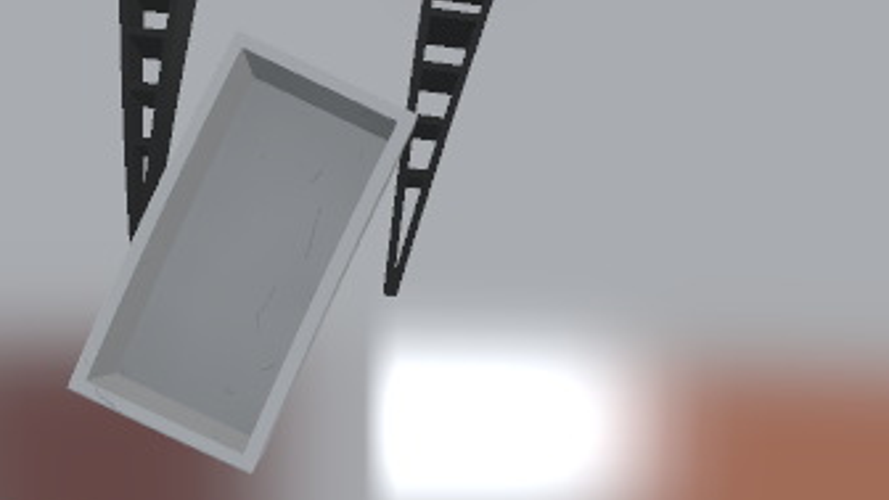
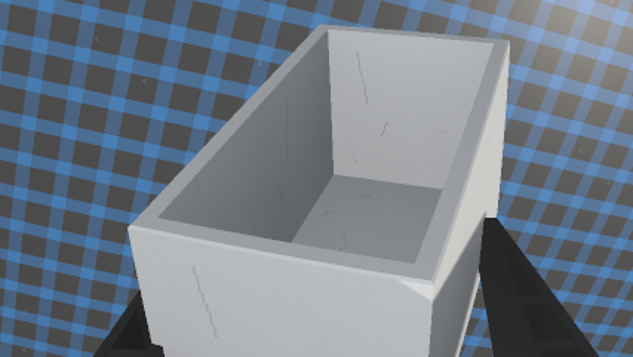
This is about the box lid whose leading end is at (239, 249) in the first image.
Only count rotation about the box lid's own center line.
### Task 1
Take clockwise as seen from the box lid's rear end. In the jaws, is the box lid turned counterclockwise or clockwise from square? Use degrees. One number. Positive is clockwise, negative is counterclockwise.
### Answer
-19
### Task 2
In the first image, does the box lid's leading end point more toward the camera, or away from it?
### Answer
toward
